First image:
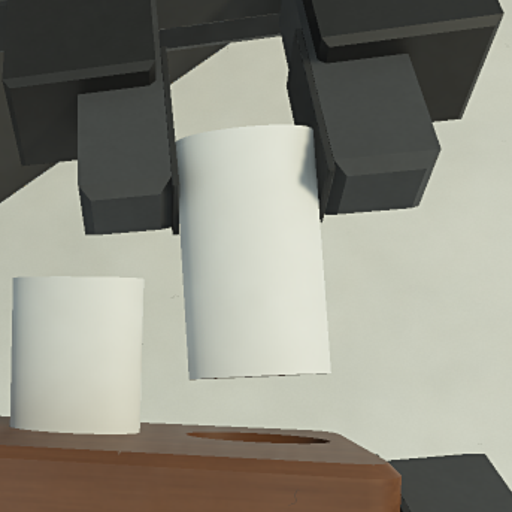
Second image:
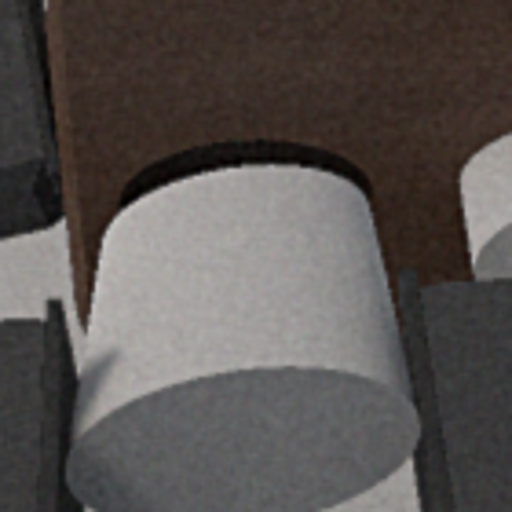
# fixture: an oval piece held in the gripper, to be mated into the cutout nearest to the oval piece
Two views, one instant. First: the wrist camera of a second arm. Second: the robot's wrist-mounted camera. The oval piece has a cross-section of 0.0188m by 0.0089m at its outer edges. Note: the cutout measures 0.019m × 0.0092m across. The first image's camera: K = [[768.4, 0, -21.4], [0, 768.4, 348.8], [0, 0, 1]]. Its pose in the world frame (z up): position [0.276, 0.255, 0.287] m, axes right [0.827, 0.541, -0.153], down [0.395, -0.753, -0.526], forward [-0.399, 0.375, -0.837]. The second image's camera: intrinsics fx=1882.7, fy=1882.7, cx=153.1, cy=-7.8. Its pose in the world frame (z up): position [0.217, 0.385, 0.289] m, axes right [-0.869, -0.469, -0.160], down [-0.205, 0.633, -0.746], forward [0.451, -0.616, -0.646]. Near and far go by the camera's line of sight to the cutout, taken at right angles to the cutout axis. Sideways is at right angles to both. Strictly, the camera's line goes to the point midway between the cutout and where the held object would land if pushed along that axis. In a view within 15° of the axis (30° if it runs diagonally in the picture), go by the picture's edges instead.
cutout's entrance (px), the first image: (256, 437)
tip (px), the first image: (258, 376)
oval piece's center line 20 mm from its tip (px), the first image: (249, 233)
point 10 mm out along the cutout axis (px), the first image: (258, 365)
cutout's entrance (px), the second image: (244, 200)
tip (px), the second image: (235, 229)
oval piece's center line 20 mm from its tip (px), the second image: (238, 345)
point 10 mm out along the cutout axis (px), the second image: (233, 236)
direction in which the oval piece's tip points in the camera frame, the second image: [0.03, -0.22, 0.98]
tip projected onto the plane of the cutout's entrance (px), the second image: (244, 200)
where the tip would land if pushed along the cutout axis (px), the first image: (256, 437)
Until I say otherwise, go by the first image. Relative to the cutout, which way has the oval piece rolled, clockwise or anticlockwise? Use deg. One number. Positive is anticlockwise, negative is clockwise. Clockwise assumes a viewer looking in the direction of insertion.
+5
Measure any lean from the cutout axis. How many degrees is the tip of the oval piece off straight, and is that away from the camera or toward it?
4°, toward the camera
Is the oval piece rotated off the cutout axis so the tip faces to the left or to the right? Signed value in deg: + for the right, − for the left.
+5
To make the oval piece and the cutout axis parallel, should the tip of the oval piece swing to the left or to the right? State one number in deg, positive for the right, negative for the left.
-5
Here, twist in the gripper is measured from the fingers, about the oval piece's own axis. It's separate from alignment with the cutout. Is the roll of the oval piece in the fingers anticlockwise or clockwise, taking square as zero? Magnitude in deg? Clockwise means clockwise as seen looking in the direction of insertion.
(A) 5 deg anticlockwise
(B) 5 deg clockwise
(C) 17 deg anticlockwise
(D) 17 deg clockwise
A
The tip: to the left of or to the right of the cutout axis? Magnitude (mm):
0 mm
